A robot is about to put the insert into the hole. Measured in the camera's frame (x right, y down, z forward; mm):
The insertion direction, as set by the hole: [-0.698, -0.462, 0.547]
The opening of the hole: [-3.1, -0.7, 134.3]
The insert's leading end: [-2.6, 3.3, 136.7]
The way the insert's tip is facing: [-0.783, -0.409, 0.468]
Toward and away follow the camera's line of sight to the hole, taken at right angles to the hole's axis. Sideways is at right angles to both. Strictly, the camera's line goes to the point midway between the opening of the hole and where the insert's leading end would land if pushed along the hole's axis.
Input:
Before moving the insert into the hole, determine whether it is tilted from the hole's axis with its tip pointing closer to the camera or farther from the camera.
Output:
closer
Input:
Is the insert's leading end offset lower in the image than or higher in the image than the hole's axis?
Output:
lower
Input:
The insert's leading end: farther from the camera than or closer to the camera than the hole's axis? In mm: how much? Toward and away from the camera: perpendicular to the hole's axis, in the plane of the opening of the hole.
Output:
farther, 3.5 mm
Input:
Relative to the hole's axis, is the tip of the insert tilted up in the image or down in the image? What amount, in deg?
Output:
down, 5.3°
